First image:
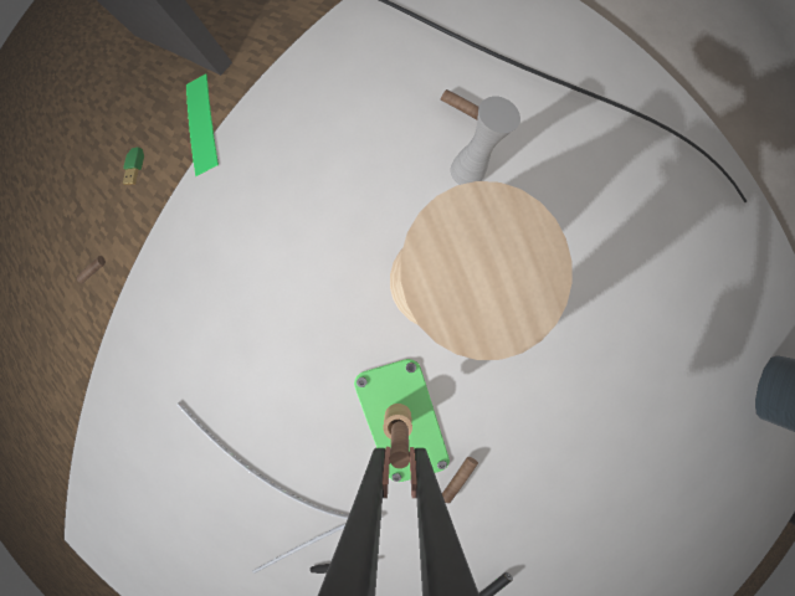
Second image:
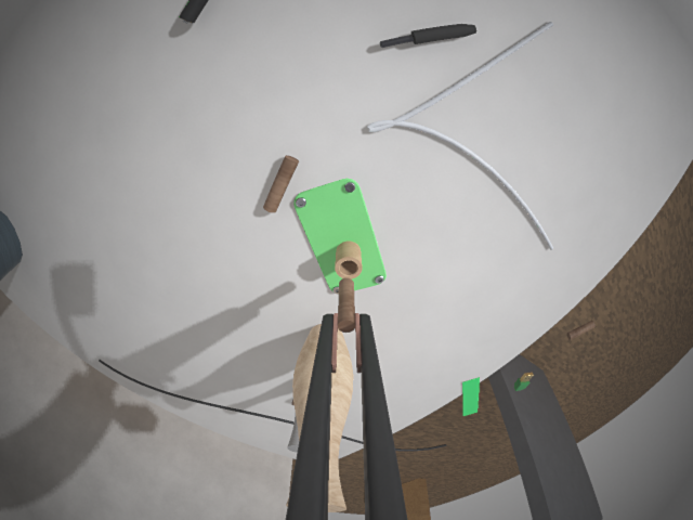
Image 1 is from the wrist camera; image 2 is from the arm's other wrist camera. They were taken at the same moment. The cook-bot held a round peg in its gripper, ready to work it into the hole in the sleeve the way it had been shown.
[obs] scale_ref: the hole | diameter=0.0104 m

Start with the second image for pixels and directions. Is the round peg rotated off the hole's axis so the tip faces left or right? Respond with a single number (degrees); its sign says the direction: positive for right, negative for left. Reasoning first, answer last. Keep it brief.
Tip at (346, 283)
30 mm back along its center line: (346, 320)
If it were straight, that would be at (346, 320)
The difference has a component of 0.0 px left
At about 2.04 px/mm, that's 0.0 / 2.04 = 0.0 mm
Its back end leans asin(0.0 / 30) = 0° that way
So: 0

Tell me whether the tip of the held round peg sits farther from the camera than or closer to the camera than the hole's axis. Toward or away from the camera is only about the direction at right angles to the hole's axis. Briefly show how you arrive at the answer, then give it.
The second image: tip at (346, 283), hole at (348, 268)
The first image: tip at (400, 429), hole at (397, 428)
Let g be the gap along the axis, d the offset away from the second image's camera, and s the offset to the right in the second image
s ≈ -1.3 mm
In the second image it looks 8.8 mm out along the axis: 0.56 g + 0.83 d + 0.01 s = 8.8
In the first image it looks 0.5 mm out along the axis: 0.4 g - 0.92 d + 0.02 s = 0.5
Solving: g = 10.1 mm, d = 3.8 mm
So: farther
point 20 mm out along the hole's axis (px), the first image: (397, 443)
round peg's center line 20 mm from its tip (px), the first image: (399, 445)
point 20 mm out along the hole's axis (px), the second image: (348, 289)
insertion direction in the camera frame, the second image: [0.00, -0.54, 0.84]
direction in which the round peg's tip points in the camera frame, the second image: [0.00, -0.54, 0.84]
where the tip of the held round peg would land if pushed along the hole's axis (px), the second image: (346, 273)
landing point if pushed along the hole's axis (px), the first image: (400, 421)

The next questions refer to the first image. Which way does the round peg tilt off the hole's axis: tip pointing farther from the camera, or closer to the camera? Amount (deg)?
0 degrees
